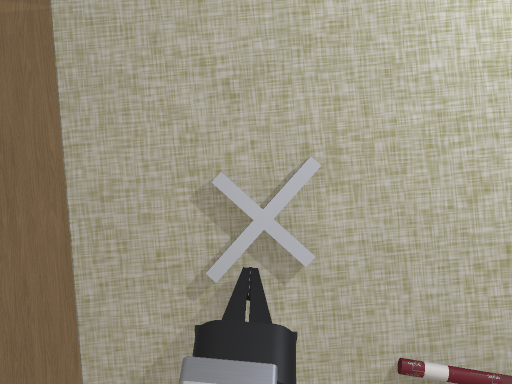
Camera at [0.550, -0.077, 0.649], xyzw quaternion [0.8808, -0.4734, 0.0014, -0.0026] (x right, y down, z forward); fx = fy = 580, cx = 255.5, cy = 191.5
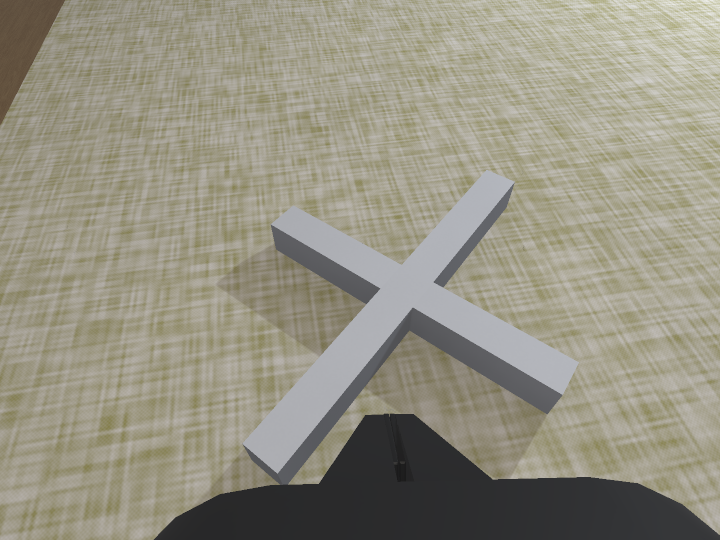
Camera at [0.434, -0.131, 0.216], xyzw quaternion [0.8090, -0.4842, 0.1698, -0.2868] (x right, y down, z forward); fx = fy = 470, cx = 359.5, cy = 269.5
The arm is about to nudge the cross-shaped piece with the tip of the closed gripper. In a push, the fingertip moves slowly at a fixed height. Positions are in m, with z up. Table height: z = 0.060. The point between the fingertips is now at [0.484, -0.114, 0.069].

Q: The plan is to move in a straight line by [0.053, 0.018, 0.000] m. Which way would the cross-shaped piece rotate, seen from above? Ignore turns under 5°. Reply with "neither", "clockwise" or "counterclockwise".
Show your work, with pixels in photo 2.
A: The push goes from [389, 433] to [406, 291].
In photo 2, it goes mostly up.
The center of mass is at [405, 297].
The push's line passes through the center of mass.
Pushing up, through the center of mass, slides it with almost no turn.
Answer: neither
